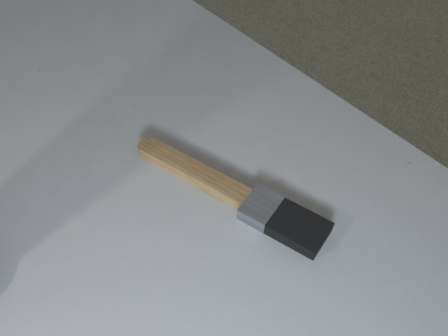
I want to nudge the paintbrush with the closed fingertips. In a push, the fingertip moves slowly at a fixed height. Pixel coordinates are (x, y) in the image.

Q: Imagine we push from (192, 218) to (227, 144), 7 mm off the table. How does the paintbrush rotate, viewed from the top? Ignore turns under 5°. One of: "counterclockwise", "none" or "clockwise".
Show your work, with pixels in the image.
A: In the image, it goes mostly up.
The center of mass is at (238, 196).
The push's line passes left of the center of mass.
Pushing up, left of the center of mass, turns it clockwise.
Answer: clockwise
